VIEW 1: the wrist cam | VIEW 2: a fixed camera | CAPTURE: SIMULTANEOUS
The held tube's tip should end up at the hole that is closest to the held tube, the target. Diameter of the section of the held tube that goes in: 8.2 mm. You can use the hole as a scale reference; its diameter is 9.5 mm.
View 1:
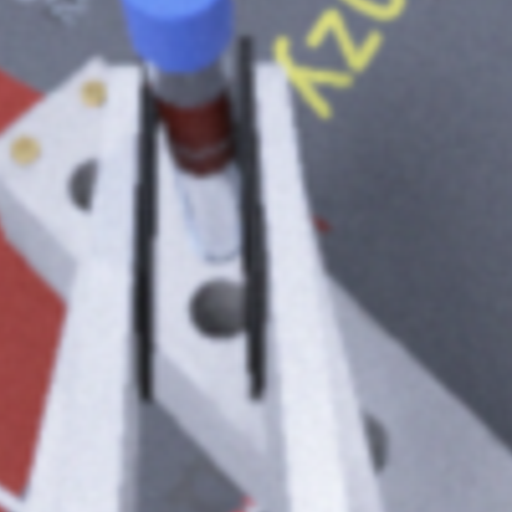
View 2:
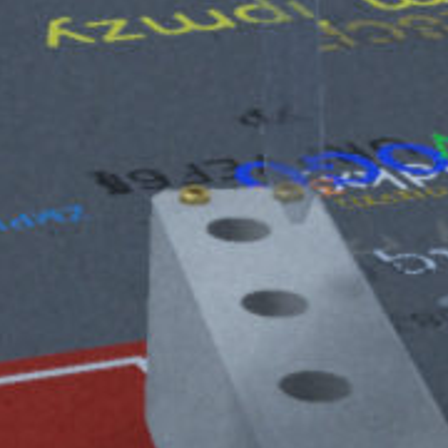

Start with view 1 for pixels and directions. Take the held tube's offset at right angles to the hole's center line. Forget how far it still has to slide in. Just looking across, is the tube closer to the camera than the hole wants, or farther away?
farther away
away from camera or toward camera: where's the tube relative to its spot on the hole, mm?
away from camera, 4.9 mm
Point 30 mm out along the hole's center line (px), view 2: (283, 96)
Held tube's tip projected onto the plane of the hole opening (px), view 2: (293, 292)
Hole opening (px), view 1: (220, 309)
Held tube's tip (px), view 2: (296, 221)
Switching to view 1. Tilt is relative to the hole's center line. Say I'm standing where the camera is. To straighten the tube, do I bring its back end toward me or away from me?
Away
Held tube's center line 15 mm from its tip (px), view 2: (292, 117)
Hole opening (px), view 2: (275, 303)
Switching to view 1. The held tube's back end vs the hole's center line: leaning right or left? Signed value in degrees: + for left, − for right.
4
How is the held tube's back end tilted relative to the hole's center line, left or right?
Left
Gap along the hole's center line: 1.05 cm
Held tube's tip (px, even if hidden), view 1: (221, 252)
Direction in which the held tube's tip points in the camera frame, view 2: [0.05, 0.97, 0.24]
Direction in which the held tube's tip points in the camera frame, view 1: [0.07, 0.46, 0.89]
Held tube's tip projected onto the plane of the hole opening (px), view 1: (219, 276)
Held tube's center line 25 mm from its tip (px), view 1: (209, 186)
